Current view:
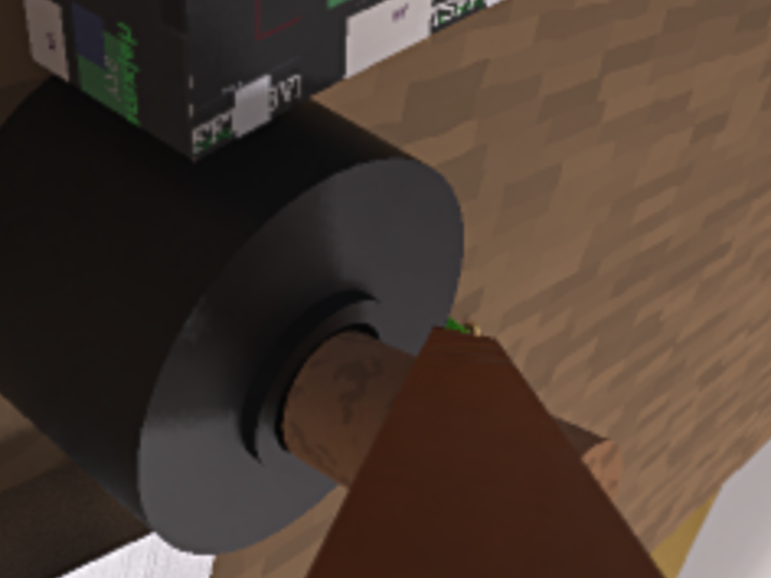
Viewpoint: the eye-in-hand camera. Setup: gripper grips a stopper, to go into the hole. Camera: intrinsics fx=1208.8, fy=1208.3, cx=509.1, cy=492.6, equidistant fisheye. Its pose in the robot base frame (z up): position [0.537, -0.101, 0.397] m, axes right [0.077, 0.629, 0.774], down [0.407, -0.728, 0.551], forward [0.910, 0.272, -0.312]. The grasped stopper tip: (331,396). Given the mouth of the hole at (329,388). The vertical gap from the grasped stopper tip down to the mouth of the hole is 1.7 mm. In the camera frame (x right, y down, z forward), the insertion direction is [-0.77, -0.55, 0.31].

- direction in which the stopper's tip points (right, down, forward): [-0.82, -0.43, 0.39]
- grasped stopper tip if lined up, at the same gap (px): (337,394)
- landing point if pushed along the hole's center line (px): (322,390)
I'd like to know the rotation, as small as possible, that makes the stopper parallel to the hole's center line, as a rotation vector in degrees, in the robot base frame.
[6, 7, 0]
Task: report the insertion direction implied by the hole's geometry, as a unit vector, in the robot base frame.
[0.00, 0.00, -1.00]
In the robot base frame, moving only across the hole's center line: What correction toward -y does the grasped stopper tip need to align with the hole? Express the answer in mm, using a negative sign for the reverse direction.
-1
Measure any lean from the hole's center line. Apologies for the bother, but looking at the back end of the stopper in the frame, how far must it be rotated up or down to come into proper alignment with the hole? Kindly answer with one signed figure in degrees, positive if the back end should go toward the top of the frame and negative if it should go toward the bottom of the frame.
-7°
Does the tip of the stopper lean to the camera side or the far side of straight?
It leans to the far side, by 5°.
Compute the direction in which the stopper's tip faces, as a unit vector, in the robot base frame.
[0.12, -0.10, -0.99]
